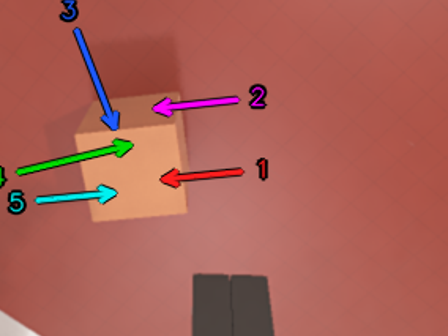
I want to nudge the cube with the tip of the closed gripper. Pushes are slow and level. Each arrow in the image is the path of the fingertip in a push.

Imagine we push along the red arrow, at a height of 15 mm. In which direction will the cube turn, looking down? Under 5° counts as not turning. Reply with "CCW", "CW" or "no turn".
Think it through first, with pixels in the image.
The push goes from (240, 171) to (163, 179).
In the image, it goes mostly left.
The center of mass is at (137, 153). Projected to the push's height, it's at (139, 146).
The push's line passes below the center of mass.
Pushing left, below the center of mass, turns it clockwise.
Answer: CW
